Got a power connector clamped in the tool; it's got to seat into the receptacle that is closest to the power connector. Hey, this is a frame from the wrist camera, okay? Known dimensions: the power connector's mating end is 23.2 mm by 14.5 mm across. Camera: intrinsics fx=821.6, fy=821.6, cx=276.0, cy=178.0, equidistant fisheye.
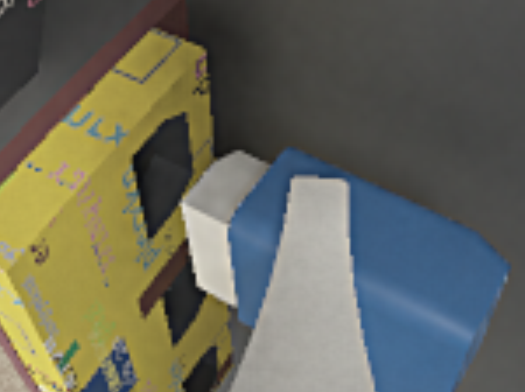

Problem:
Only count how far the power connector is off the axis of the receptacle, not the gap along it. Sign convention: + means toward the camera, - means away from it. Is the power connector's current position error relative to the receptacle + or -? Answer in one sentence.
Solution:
The error is +.

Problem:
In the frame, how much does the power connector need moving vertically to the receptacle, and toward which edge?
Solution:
2.5 mm, toward the top edge

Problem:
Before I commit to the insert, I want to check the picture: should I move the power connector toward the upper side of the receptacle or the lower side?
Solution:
Move it toward the upper side in the picture.

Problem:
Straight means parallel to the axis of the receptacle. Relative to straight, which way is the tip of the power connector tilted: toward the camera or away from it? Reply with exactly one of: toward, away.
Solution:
away

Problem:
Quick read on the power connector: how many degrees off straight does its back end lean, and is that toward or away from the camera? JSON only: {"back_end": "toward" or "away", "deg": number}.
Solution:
{"back_end": "toward", "deg": 2}

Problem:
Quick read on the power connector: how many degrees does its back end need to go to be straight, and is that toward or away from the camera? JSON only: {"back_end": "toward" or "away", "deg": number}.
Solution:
{"back_end": "away", "deg": 2}
